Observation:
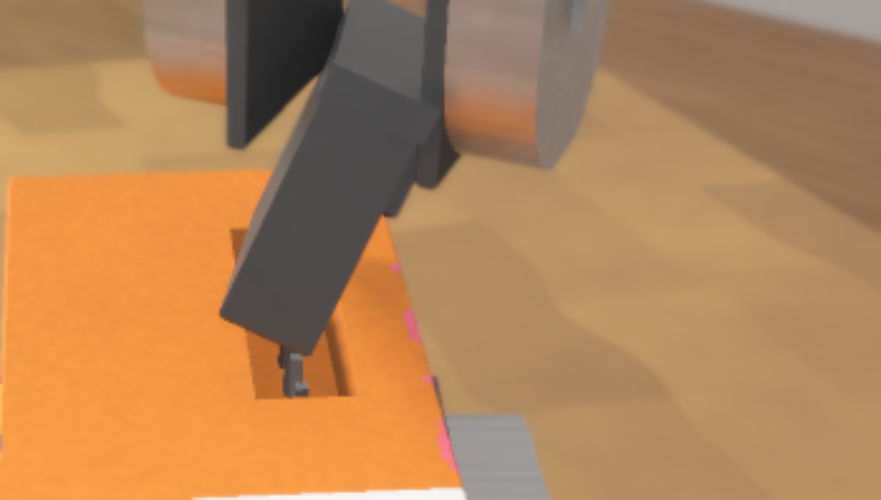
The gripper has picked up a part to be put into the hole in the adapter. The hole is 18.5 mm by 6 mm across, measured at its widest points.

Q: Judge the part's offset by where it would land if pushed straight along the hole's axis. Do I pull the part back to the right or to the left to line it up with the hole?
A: right

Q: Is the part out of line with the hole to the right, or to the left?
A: left

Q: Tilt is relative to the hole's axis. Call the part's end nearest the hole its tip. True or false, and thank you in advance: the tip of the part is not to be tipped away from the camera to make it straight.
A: False

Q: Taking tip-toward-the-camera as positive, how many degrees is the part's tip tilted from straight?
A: 10 degrees

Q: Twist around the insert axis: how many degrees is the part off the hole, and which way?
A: 14°, clockwise

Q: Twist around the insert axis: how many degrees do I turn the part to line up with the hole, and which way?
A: 14°, counterclockwise

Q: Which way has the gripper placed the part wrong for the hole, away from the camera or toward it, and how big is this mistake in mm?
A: Toward the camera, 1.9 mm.

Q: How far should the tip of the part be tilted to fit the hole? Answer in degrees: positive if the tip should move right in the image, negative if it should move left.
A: +23°

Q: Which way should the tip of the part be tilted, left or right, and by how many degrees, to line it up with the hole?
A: Right, 23 degrees
